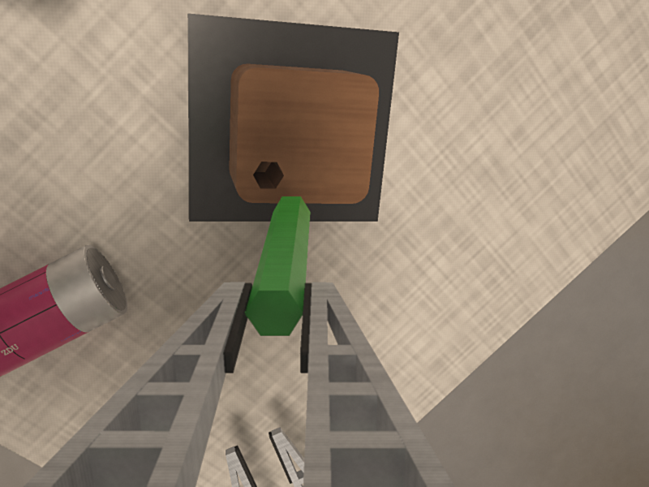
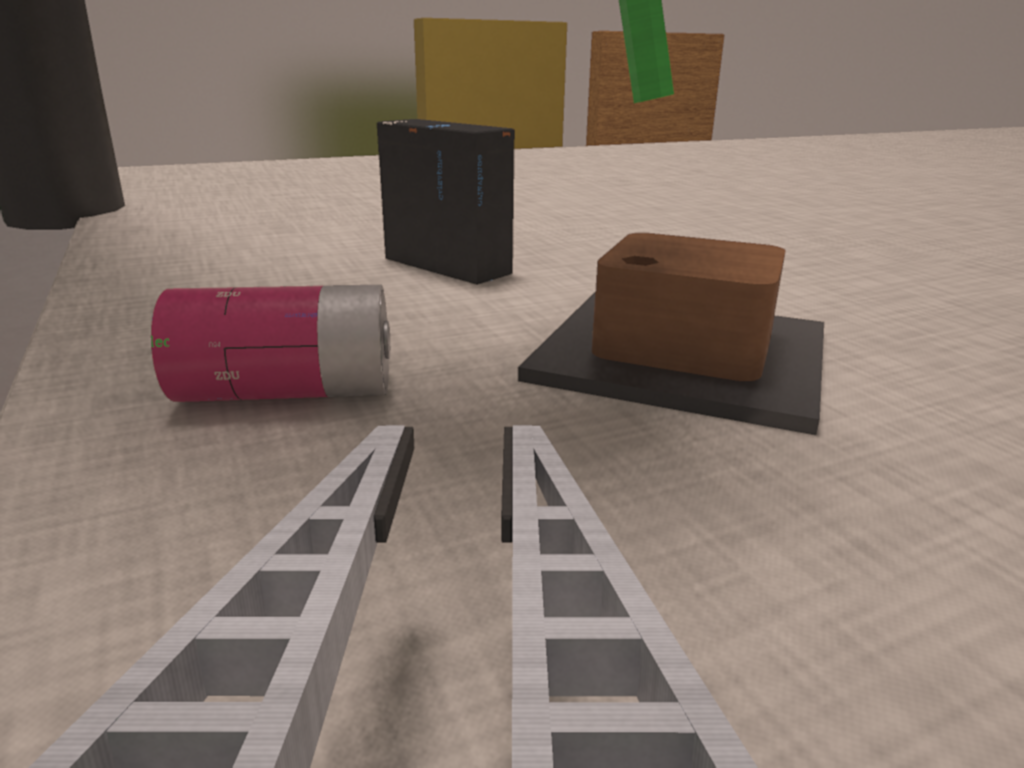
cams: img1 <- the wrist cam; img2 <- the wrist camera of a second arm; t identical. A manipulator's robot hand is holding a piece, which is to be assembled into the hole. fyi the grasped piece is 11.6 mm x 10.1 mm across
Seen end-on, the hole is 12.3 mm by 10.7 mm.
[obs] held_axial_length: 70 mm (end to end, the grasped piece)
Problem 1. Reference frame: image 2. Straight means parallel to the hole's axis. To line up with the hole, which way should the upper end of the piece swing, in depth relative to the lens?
Toward the lens
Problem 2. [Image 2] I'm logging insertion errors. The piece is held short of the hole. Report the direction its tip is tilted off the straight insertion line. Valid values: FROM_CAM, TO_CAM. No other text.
TO_CAM
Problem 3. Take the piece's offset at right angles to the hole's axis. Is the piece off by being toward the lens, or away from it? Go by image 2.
Toward the lens, 0.7 mm.
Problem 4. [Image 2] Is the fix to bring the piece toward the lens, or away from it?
Away from the lens, 0.7 mm.
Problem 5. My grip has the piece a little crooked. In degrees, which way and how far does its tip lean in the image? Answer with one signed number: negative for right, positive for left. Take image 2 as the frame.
-14°
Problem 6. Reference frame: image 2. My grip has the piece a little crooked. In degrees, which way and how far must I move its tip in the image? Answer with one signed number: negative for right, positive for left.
14°
